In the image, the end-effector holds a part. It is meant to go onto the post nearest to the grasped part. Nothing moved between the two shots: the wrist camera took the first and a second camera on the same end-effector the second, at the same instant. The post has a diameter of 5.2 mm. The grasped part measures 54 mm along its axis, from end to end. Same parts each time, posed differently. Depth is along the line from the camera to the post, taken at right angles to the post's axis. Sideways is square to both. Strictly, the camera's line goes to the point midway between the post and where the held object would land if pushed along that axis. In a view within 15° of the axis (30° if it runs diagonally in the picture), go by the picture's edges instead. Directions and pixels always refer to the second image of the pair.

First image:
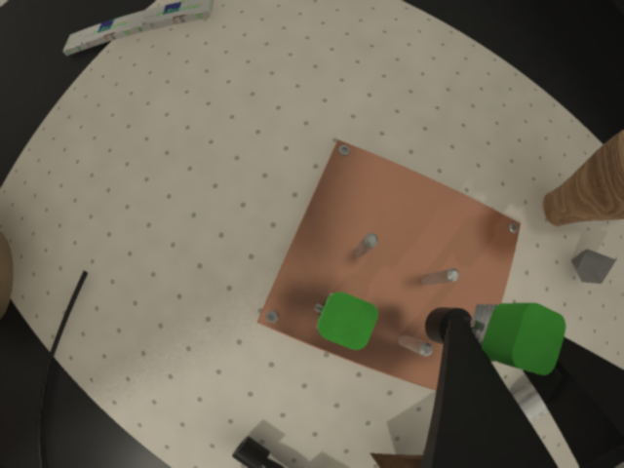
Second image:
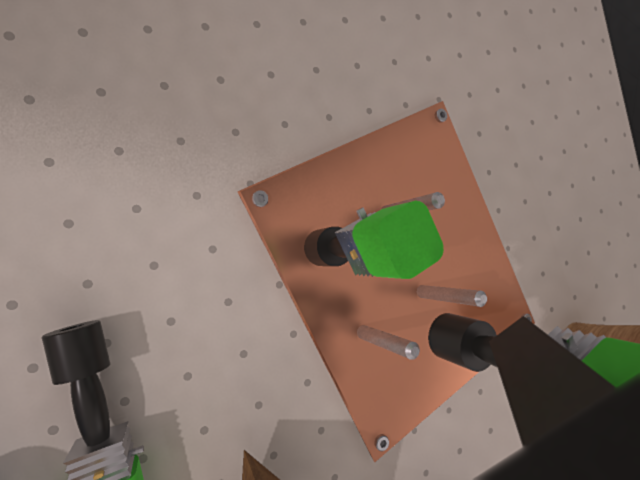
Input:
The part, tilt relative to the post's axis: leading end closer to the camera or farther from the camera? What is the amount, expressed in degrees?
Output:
Closer, 2.0°

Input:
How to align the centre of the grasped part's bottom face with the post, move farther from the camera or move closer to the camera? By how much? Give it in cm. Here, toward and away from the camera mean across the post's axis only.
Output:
Closer, 0.7 cm

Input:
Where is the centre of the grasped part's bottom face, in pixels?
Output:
(445, 335)

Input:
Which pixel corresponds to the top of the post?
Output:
(415, 351)

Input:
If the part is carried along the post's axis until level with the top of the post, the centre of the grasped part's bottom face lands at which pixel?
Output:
(440, 334)

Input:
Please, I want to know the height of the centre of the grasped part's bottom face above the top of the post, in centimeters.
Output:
0.2 cm

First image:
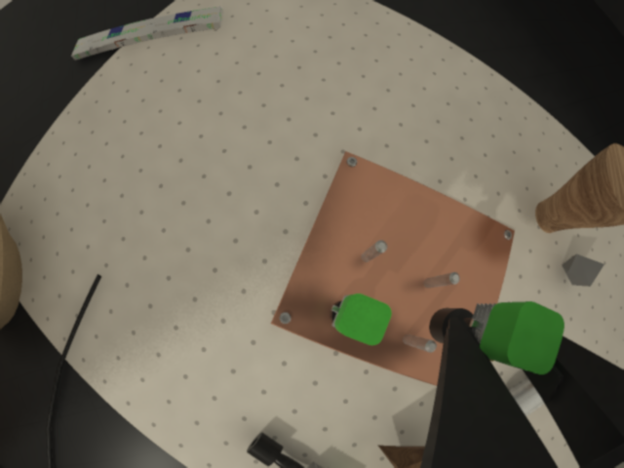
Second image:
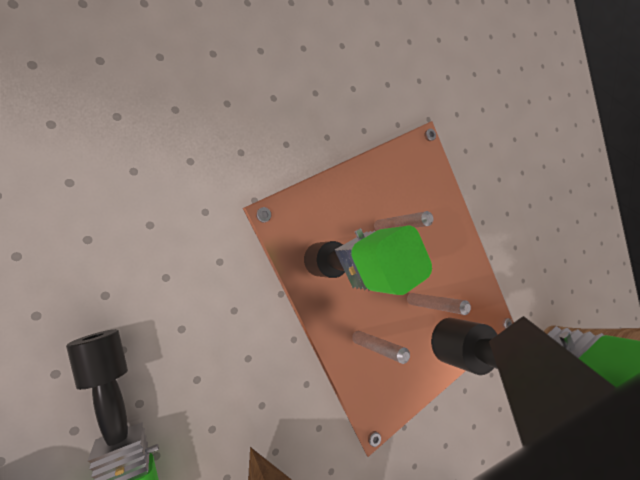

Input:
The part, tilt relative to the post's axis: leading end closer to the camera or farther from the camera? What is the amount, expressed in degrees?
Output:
Farther, 2.3°

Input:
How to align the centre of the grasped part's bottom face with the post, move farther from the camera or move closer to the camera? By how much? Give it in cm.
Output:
Closer, 0.3 cm

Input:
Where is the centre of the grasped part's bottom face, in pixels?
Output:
(448, 340)

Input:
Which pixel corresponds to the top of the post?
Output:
(405, 356)

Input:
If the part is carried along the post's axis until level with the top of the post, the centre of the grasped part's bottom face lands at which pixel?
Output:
(420, 332)

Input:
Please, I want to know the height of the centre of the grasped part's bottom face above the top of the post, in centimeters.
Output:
1.3 cm

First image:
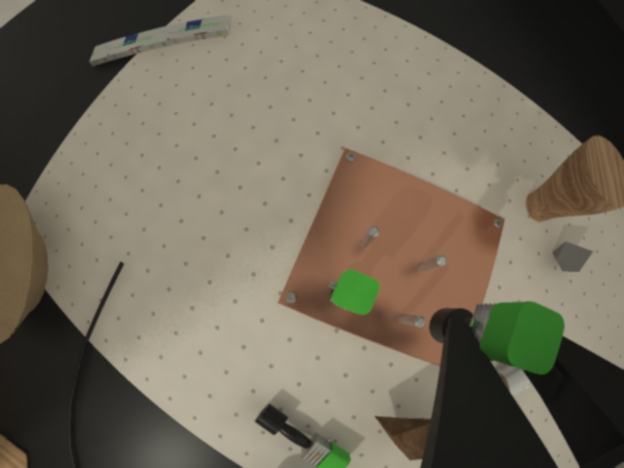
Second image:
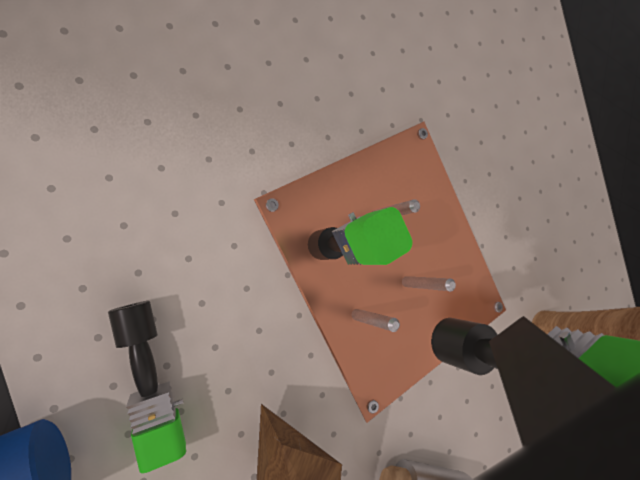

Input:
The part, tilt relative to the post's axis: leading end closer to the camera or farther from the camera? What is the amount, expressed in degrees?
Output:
0.0°

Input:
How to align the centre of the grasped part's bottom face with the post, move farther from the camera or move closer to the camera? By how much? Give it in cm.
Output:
0.0 cm

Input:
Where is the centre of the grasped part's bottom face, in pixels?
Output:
(448, 340)

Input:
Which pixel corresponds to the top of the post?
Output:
(395, 325)

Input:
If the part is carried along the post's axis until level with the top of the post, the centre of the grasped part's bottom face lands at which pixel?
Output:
(395, 325)

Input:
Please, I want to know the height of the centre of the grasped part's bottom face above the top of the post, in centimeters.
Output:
2.8 cm

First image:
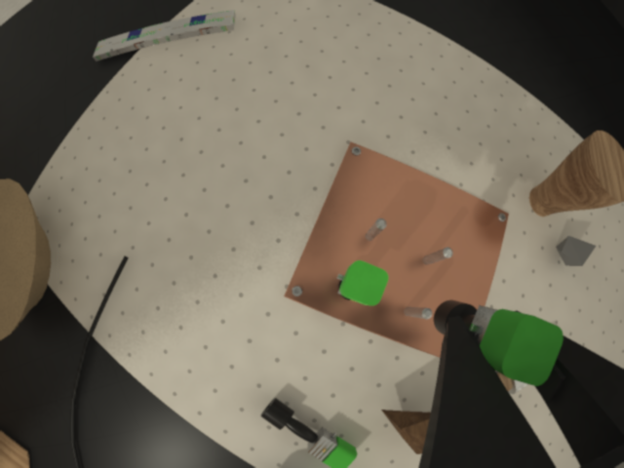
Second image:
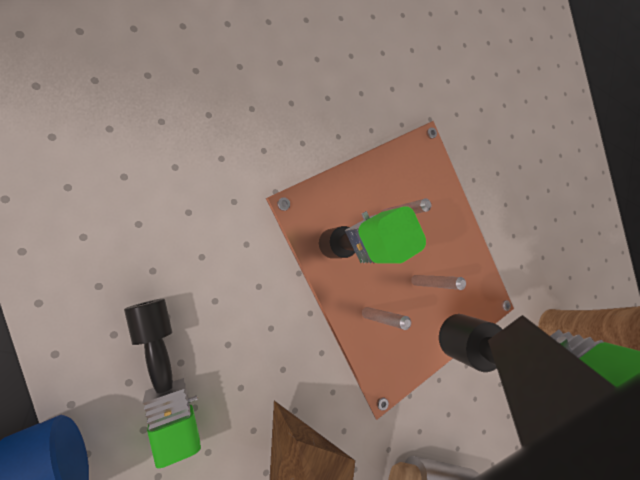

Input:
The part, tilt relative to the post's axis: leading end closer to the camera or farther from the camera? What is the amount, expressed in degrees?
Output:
Farther, 4.8°

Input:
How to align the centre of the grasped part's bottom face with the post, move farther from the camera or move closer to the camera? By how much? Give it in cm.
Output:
Farther, 0.2 cm

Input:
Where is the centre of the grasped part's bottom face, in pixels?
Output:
(457, 335)

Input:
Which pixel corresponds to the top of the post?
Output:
(407, 323)

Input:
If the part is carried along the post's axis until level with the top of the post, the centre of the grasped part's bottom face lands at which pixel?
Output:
(404, 321)

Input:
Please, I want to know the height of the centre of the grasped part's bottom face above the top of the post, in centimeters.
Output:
2.8 cm

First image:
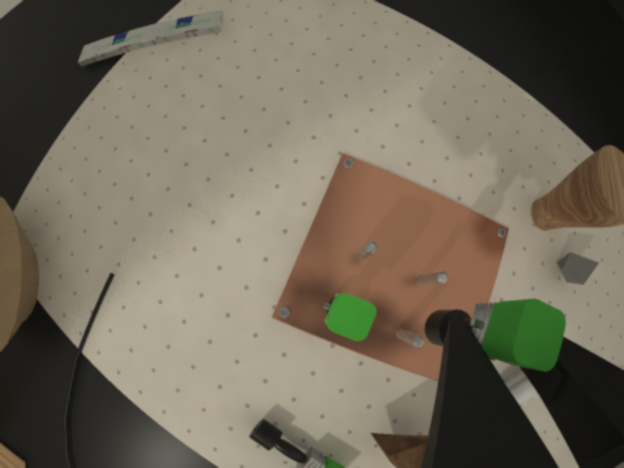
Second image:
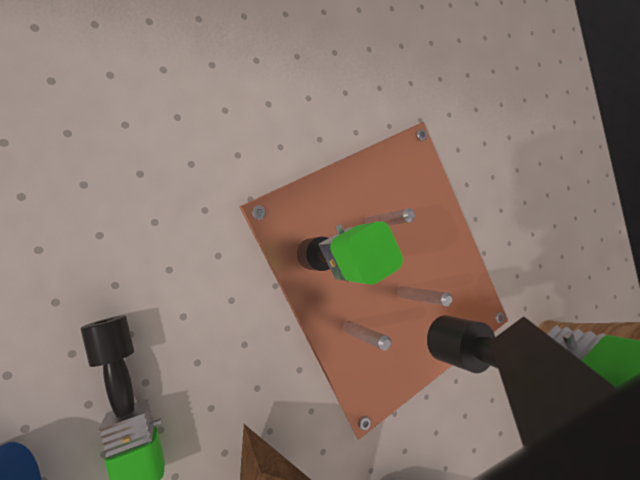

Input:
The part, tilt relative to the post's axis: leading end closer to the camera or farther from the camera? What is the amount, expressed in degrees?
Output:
Closer, 3.9°

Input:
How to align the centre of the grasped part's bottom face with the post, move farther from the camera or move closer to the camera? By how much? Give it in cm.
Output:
Closer, 0.3 cm

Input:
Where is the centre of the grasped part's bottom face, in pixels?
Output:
(443, 337)

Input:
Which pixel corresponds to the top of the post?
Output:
(386, 343)

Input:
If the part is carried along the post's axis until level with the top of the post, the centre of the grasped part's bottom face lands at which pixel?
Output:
(401, 324)

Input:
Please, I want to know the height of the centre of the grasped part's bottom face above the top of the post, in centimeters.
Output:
2.2 cm

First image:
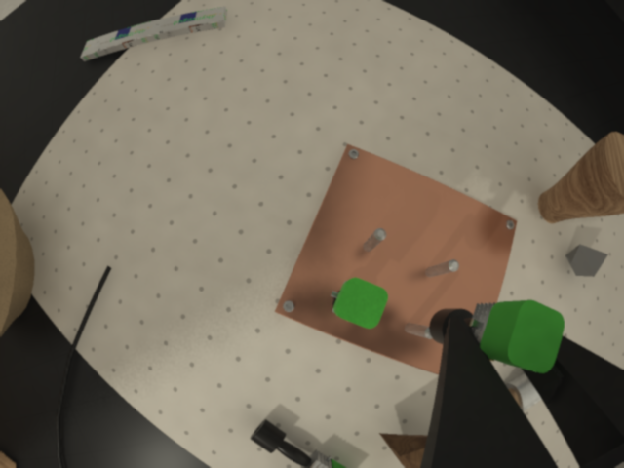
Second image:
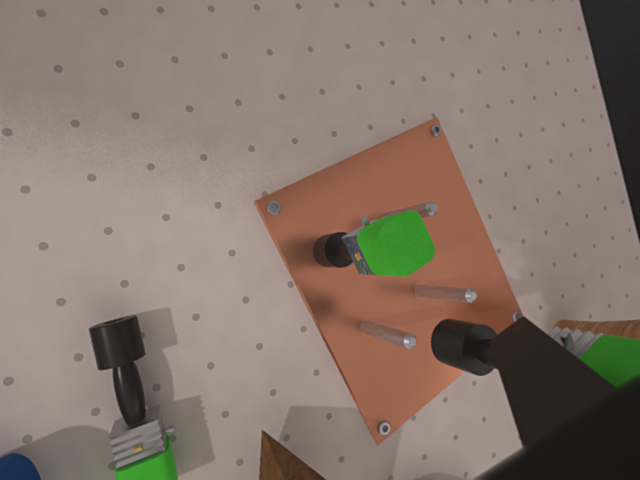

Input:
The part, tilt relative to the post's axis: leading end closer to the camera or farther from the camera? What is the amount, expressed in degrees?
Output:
Closer, 0.1°

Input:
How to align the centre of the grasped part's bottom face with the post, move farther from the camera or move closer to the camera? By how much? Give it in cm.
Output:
Closer, 0.1 cm

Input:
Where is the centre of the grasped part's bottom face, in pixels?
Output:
(448, 341)

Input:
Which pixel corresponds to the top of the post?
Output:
(412, 341)

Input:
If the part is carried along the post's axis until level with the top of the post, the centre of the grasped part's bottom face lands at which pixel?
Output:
(418, 332)

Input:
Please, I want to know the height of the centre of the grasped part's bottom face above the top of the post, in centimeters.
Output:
1.4 cm
